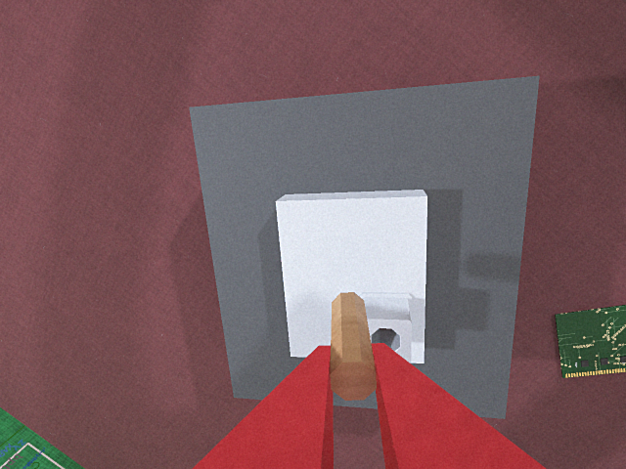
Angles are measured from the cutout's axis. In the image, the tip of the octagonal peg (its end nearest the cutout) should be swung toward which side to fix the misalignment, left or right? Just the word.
right
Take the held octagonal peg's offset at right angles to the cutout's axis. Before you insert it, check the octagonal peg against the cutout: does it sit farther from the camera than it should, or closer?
Closer
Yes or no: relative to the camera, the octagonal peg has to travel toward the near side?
No
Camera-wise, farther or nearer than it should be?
Nearer
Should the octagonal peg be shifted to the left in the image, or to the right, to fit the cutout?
It should be shifted to the right.
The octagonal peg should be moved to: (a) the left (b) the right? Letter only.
b
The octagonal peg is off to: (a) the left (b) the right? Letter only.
a
